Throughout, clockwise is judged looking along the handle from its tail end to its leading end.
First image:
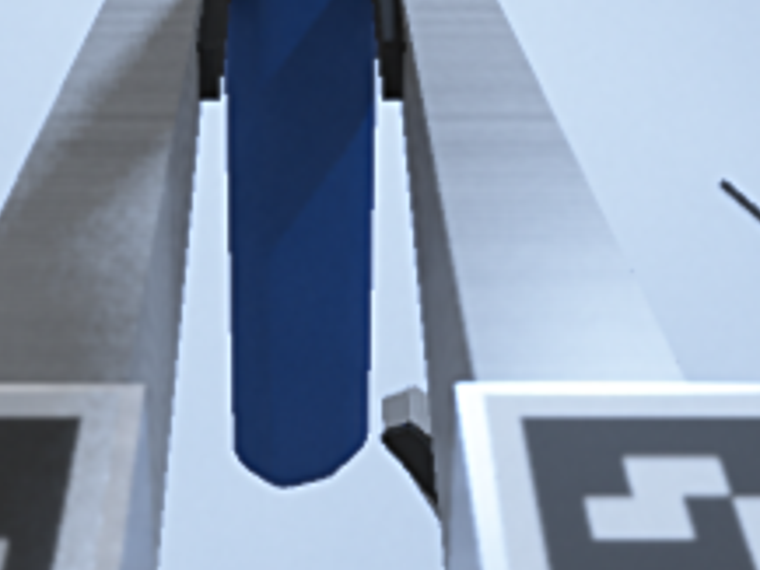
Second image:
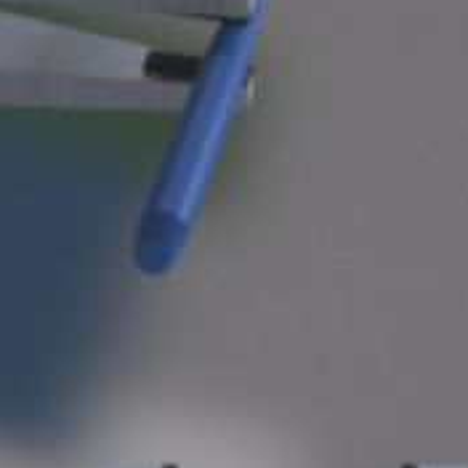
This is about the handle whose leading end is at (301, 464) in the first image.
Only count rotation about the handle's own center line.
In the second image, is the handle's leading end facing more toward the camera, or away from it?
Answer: toward
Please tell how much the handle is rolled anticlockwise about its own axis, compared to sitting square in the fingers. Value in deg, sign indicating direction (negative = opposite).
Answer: 17
